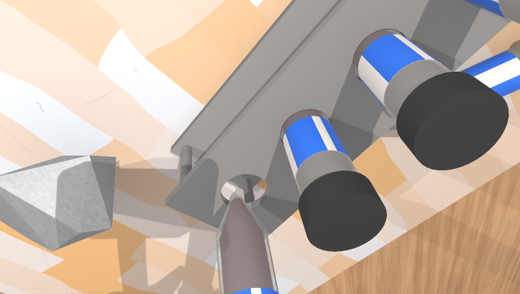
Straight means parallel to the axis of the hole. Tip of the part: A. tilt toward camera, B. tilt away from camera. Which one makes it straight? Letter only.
B

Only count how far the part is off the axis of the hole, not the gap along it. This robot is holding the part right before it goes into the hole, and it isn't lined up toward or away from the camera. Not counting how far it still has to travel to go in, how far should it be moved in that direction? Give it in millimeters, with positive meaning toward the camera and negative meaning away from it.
-2 mm

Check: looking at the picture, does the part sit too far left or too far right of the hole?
Too far left

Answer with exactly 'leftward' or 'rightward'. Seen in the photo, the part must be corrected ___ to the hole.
rightward

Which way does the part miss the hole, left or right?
left
